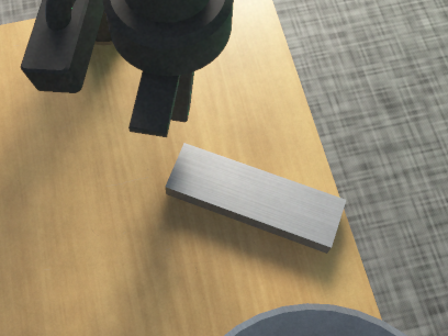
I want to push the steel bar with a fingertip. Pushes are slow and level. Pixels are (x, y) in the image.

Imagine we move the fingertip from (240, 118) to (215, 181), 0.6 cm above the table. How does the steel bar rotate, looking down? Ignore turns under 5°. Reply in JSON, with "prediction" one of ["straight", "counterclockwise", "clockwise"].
{"prediction": "counterclockwise"}

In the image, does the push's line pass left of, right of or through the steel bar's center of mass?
Left of it

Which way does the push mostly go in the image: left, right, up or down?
down
